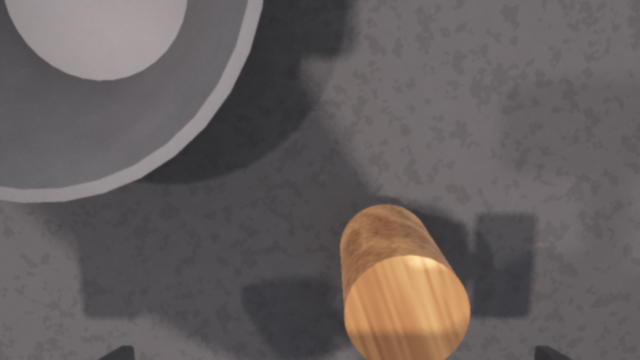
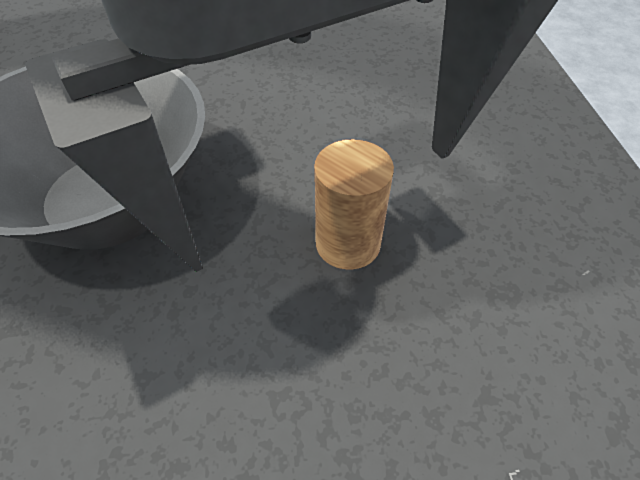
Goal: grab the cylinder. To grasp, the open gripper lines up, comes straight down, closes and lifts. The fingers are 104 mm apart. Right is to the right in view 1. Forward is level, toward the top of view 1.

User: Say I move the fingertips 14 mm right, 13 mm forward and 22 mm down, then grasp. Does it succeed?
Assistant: Yes

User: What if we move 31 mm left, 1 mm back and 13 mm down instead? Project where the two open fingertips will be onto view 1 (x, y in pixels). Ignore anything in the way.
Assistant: (48, 335) and (406, 334)

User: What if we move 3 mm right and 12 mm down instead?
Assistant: (161, 334) and (527, 334)

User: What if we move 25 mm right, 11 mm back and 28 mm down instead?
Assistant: (248, 340) and (575, 340)

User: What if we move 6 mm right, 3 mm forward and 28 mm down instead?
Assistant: (187, 299) and (516, 298)

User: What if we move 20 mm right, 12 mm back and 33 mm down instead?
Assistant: (235, 336) and (550, 336)

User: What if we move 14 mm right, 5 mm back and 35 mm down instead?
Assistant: (220, 313) and (532, 313)
